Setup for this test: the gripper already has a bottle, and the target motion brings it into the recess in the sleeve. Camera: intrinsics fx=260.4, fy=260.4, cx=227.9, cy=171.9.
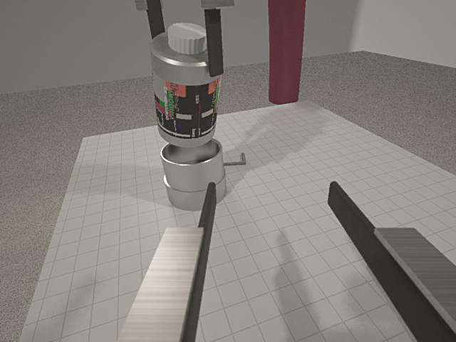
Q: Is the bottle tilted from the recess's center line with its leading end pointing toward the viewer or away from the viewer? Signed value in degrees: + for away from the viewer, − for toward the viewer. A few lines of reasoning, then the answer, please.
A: If it were straight, the bottle would be seen about 67° from end-on
It's seen about 49° from end-on
Its upper end leans 67 - 49 = 18° toward the viewer, so its leading end points away from the viewer
Answer: +18
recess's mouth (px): (191, 148)
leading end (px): (187, 128)
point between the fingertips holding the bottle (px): (188, 70)
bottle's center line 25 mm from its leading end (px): (187, 110)
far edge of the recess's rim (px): (189, 136)
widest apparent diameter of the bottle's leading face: 53 px
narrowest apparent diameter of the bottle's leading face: 35 px
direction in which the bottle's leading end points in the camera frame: [-0.13, 0.64, 0.76]
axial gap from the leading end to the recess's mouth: 26.8 mm
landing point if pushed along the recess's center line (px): (190, 149)
